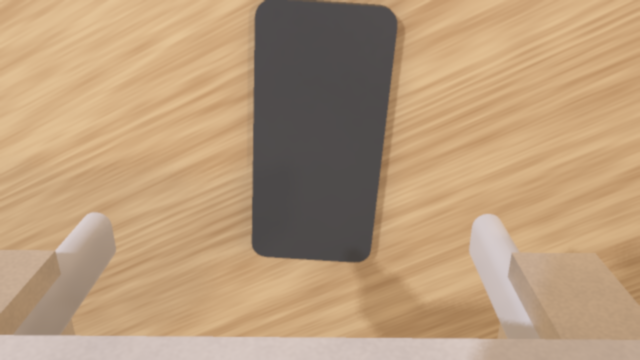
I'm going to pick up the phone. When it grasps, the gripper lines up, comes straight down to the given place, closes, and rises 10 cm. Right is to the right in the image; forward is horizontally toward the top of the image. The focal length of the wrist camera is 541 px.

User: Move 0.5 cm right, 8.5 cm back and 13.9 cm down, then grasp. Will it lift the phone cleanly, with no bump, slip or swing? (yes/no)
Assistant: yes

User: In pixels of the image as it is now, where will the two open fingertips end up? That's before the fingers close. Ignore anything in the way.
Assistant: (235, 242) and (404, 242)
